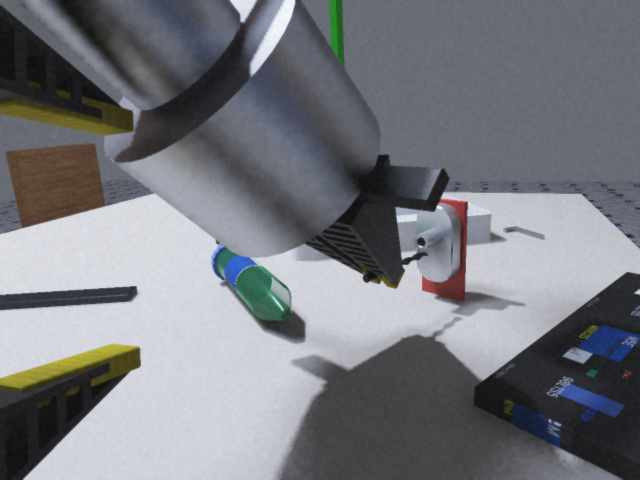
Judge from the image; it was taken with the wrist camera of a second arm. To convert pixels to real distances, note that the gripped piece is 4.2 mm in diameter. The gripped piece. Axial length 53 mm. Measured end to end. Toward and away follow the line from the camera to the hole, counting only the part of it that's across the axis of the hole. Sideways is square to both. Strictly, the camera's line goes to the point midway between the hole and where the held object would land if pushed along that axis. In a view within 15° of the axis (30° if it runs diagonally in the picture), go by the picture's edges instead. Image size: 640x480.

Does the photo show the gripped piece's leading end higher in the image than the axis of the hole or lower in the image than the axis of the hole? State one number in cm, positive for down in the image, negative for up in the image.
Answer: 0.7

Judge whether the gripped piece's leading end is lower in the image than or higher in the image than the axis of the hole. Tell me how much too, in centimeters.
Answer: lower, 0.7 cm

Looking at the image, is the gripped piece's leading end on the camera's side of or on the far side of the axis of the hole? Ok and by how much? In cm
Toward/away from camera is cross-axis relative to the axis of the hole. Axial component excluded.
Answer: camera's side, 0.1 cm

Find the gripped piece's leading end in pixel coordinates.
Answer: (425,253)

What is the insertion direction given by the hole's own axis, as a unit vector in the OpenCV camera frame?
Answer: [0.68, -0.21, 0.70]

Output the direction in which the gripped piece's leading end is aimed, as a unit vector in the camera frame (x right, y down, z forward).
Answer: [0.68, -0.19, 0.71]

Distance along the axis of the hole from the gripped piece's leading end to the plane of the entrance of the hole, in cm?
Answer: 0.2 cm

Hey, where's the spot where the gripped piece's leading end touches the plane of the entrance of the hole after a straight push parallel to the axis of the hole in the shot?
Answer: (427,252)
